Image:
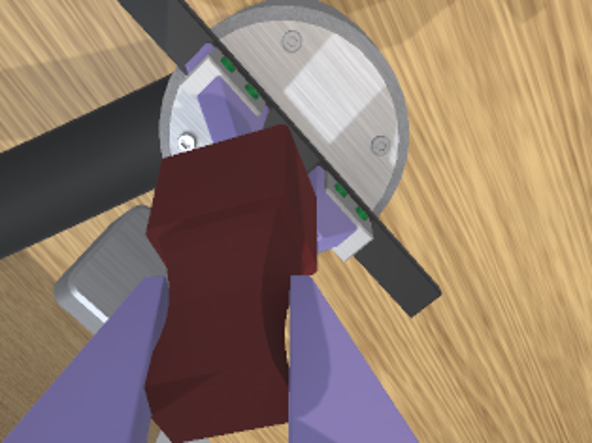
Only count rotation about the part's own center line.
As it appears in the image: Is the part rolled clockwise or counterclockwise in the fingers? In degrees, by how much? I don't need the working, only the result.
18.1° counterclockwise
